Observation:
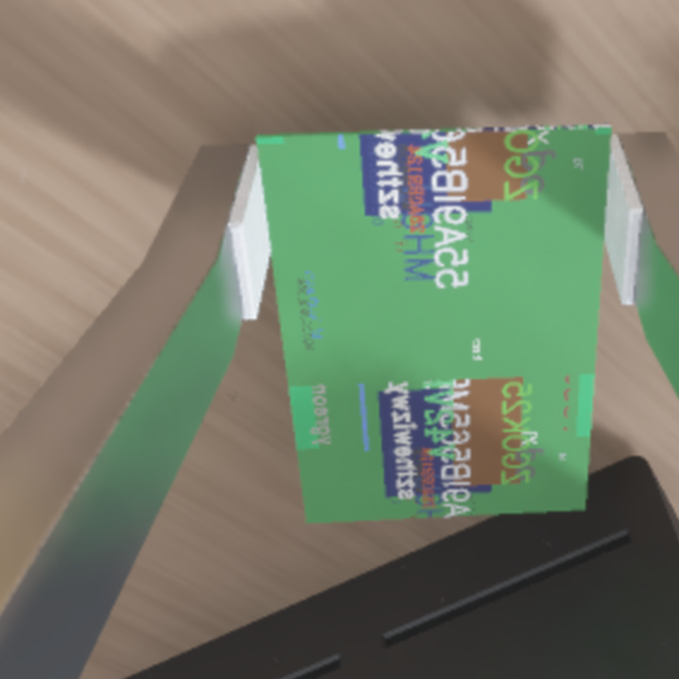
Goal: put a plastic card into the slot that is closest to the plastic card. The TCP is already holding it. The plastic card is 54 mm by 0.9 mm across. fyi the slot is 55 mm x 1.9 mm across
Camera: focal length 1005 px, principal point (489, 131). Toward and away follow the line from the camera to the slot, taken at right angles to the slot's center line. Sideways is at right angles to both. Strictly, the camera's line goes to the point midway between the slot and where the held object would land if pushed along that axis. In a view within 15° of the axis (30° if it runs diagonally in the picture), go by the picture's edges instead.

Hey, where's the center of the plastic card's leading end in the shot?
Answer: (446, 515)
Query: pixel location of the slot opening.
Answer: (505, 589)
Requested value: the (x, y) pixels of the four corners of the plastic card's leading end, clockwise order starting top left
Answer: (314, 520), (577, 507), (578, 510), (313, 523)
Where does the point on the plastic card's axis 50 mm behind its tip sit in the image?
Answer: (440, 314)
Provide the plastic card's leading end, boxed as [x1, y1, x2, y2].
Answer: [313, 507, 578, 523]
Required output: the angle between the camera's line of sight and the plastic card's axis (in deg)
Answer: 40°
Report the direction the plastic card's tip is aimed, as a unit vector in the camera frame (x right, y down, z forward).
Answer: [0.00, 0.87, 0.49]
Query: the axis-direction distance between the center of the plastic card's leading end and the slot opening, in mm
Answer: 25.2 mm
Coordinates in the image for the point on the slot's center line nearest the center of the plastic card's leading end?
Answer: (454, 522)
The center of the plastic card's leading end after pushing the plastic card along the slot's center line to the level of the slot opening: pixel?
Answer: (497, 582)
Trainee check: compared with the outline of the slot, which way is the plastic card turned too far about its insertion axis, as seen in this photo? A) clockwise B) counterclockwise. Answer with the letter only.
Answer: A
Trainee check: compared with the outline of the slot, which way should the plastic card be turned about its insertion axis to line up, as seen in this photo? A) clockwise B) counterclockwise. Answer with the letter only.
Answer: B
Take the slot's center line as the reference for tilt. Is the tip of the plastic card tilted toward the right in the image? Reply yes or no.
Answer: no
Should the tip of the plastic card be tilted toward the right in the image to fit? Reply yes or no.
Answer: yes
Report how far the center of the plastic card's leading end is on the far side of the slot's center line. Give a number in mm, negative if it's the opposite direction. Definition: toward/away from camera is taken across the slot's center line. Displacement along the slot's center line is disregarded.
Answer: 2.5
